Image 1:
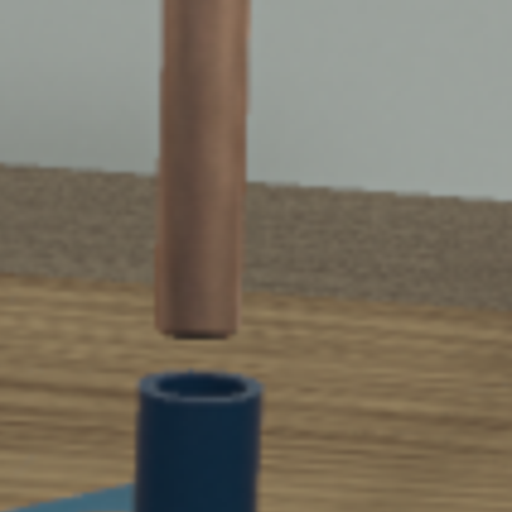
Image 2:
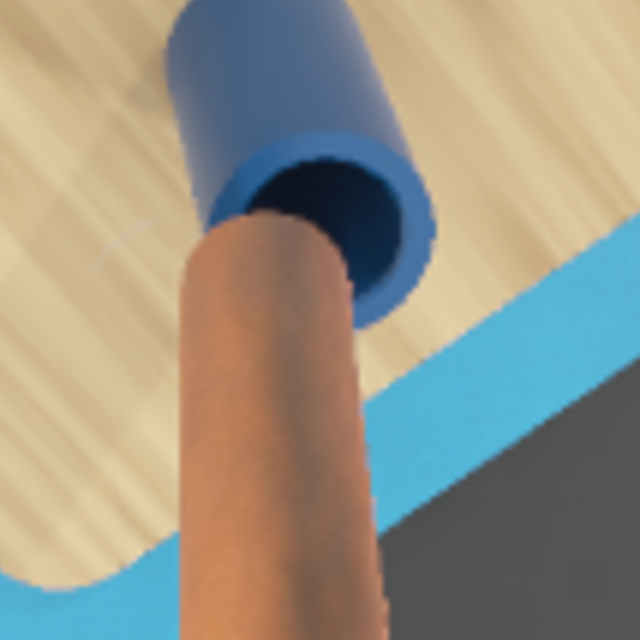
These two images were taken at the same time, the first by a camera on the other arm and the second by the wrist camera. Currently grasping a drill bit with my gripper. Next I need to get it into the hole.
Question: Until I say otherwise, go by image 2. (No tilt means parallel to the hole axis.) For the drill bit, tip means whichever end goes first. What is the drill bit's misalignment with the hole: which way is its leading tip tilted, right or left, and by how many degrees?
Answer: Right, 5 degrees
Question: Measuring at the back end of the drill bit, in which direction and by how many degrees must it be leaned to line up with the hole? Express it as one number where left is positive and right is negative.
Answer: -5°
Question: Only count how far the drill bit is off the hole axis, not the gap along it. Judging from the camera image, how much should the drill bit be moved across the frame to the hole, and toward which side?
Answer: 4.8 mm toward the right
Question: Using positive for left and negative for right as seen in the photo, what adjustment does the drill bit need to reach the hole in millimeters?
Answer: -4.8 mm
